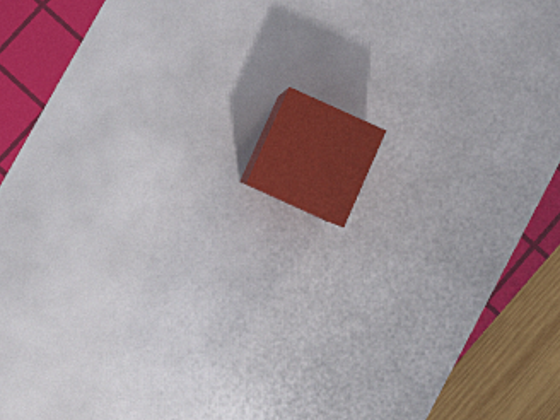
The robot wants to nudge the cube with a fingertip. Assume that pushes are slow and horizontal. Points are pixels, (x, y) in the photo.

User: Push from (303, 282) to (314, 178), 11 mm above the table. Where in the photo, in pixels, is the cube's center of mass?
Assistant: (308, 157)

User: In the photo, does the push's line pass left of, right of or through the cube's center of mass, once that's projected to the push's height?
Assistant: Right of it

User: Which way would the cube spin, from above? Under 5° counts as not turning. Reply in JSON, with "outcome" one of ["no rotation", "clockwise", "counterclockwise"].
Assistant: {"outcome": "counterclockwise"}
